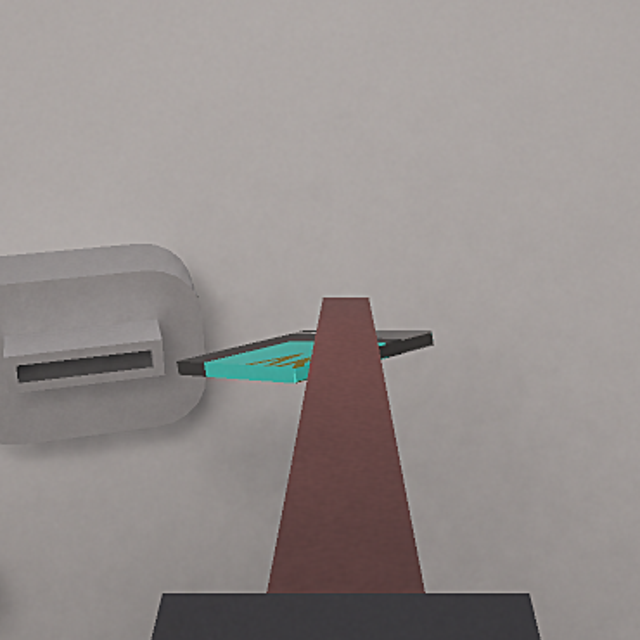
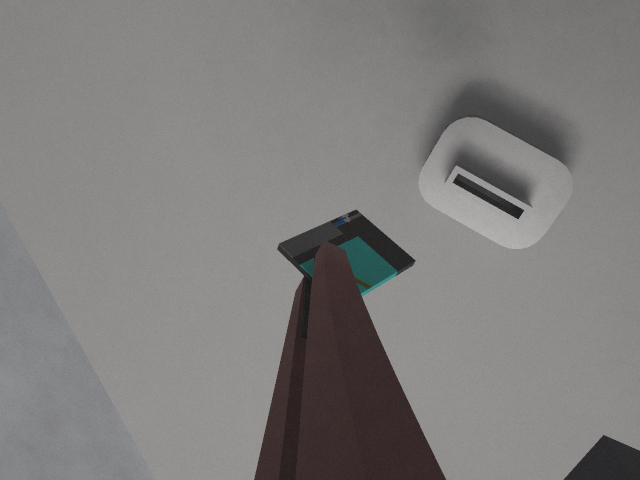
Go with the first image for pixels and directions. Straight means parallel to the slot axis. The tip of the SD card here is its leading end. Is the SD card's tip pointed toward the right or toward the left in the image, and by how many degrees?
Toward the left, 25°

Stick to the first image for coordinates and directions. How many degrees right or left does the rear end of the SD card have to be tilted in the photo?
25° left.

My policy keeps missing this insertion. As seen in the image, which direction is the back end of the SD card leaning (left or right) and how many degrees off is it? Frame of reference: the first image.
Right, 25 degrees

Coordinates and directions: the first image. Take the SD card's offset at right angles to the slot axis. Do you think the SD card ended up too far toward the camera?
Yes

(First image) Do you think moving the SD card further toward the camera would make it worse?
Yes

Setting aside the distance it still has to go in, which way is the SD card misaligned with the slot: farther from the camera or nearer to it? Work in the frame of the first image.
Nearer

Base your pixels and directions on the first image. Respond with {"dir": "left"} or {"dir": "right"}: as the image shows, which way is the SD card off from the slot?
{"dir": "right"}

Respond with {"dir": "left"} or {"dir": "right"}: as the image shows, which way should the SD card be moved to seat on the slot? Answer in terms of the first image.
{"dir": "left"}

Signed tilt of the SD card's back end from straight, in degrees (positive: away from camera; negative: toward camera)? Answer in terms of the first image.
-18°

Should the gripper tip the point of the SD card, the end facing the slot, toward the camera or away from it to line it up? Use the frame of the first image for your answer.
Toward the camera
